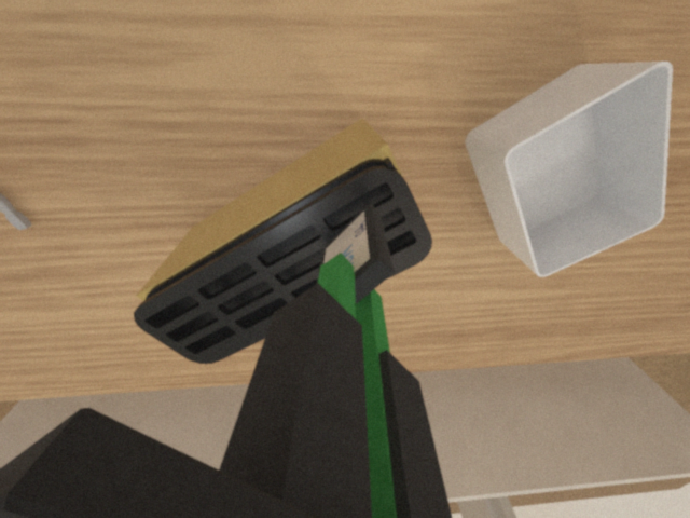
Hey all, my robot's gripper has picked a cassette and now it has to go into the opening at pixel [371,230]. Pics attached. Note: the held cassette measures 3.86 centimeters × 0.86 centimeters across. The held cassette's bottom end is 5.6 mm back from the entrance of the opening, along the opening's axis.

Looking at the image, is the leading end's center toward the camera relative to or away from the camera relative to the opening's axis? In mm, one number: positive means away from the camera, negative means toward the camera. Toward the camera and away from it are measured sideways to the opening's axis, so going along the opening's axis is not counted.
-6

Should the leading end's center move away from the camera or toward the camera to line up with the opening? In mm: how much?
Away, 6 mm

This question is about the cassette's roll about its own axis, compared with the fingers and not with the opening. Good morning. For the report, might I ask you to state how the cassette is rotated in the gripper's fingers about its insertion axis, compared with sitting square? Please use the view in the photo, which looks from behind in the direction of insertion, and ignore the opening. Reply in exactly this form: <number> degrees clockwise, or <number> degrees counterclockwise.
9.0 degrees counterclockwise

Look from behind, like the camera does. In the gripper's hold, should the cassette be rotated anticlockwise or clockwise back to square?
It should be rotated clockwise by 9.0 degrees.

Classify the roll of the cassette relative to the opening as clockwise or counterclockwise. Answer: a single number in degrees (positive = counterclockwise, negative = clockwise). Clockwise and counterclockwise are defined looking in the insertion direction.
17.4

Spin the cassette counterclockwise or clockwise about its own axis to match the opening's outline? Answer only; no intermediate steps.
Clockwise

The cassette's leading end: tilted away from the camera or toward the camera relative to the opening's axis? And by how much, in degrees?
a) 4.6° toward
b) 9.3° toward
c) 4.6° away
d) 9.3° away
c

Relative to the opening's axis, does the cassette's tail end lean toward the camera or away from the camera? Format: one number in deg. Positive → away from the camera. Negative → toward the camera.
-4.6

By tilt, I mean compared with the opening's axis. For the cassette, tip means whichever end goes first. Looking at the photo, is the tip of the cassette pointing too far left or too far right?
It's pointing too far right.

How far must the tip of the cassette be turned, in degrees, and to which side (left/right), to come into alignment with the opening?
4.2 degrees, left
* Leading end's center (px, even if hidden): (350, 231)
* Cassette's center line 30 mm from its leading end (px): (350, 259)
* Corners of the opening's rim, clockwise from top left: (337, 240), (399, 206), (407, 221), (346, 253)
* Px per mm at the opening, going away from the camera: 1.5
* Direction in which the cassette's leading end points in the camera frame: [0.01, -0.49, 0.87]
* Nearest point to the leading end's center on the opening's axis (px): (373, 235)
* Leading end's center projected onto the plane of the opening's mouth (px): (349, 226)
